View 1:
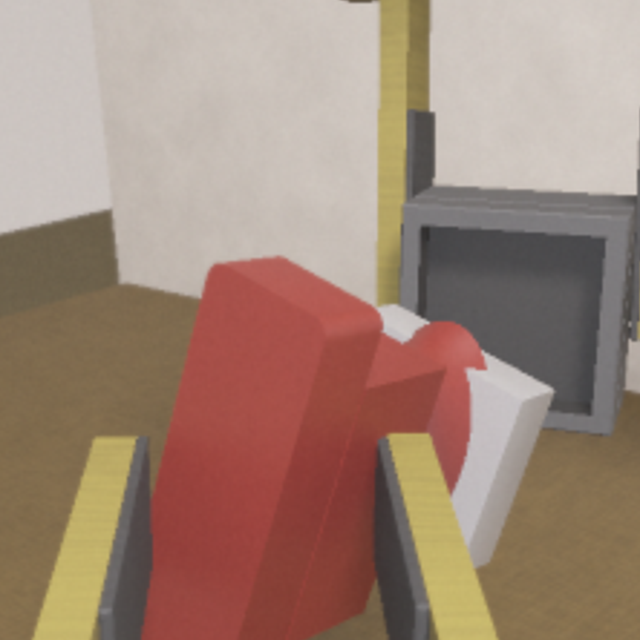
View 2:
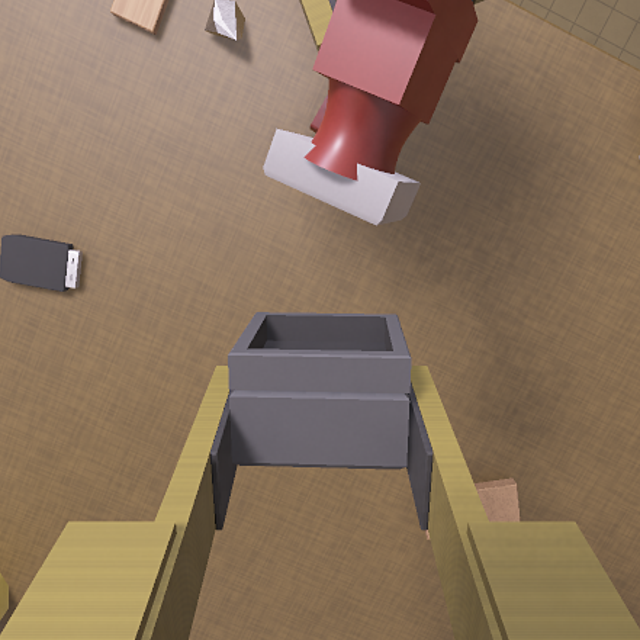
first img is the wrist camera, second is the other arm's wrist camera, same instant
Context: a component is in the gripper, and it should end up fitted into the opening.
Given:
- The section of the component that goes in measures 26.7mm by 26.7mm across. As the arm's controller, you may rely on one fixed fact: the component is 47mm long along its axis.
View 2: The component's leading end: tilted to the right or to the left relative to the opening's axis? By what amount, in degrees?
21 deg left

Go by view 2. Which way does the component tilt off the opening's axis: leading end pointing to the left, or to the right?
left

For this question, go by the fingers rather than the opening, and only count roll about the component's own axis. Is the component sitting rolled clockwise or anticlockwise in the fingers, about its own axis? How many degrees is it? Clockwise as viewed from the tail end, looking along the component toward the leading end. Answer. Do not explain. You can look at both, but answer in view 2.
20 deg clockwise

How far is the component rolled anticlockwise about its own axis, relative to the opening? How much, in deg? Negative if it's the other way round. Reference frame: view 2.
-16

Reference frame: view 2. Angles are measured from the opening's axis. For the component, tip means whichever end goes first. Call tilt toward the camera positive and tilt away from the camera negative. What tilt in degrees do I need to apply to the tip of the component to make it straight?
+5°

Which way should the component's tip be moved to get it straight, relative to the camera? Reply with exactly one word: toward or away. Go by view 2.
toward

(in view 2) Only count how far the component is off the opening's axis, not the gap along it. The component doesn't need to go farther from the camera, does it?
No, it doesn't.

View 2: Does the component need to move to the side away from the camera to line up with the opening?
No

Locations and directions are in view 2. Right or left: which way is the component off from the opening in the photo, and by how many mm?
Right, 3 mm

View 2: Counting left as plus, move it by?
3 mm

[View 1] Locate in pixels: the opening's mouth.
(505, 319)

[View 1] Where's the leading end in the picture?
(447, 429)

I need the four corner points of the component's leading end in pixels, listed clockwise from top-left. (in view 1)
(403, 309), (554, 390), (492, 552), (354, 462)

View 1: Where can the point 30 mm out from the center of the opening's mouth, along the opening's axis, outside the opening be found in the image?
(466, 372)

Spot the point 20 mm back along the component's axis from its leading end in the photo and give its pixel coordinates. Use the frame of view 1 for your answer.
(358, 457)

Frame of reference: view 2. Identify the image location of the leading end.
(337, 199)

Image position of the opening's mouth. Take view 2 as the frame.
(323, 331)

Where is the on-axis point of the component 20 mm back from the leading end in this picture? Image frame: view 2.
(373, 108)

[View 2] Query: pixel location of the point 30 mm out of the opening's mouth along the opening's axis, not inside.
(323, 188)

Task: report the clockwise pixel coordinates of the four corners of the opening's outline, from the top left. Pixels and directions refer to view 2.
(266, 314), (385, 316), (393, 351), (246, 348)

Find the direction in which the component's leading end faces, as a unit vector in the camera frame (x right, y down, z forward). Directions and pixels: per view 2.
[-0.37, 0.88, 0.32]

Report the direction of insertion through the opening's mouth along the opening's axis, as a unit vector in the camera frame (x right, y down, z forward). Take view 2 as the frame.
[0.00, 0.97, 0.25]

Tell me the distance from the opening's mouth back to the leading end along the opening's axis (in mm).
27

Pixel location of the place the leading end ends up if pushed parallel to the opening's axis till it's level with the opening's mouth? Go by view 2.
(336, 320)

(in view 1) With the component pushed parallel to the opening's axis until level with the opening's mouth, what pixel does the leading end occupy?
(485, 375)

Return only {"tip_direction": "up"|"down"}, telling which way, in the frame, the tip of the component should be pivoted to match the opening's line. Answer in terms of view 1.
{"tip_direction": "up"}

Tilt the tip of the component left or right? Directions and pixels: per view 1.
Left

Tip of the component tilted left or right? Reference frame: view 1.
Right
